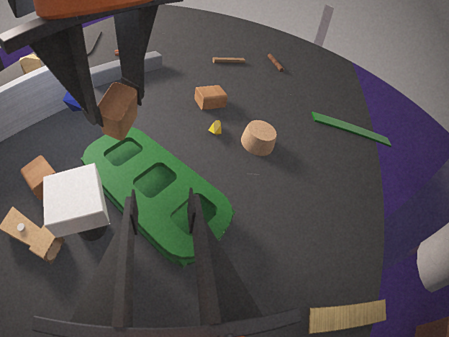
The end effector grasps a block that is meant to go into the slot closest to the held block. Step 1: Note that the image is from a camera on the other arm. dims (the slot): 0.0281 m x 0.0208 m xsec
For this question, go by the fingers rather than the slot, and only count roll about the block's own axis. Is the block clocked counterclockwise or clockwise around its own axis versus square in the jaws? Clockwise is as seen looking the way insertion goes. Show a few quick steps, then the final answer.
Across its leading end, its midline runs from [109, 118] to [130, 127]
Square in the fingers, that would run from [113, 114] to [127, 130]
So it's rolled about 26° counterclockwise
Answer: counterclockwise

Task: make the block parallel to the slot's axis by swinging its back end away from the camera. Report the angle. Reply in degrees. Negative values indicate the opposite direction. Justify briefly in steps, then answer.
If it were straight, the block would be seen about 51° from end-on
It's seen about 28° from end-on
Its back end leans 51 - 28 = 23° towards the camera, so its leading end points away from the camera
Answer: +23

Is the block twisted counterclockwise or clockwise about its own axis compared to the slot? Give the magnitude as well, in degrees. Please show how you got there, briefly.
Across its leading end, its midline runs from [109, 118] to [130, 127]
Matched to the slot, that would run from [113, 115] to [127, 130]
So it's rolled about 24° counterclockwise
Answer: 24 degrees counterclockwise

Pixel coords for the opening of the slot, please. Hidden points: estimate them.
[123, 150]

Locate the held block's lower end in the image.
[120, 122]

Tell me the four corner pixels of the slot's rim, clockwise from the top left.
[101, 153], [129, 135], [145, 148], [116, 168]

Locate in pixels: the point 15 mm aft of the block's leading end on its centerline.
[118, 111]

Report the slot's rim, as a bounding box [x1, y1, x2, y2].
[101, 135, 145, 168]

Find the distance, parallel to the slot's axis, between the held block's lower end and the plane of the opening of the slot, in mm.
28.2 mm

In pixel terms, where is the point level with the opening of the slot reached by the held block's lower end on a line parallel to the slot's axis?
[125, 150]

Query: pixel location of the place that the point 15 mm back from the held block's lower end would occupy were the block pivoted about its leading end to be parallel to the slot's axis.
[117, 105]
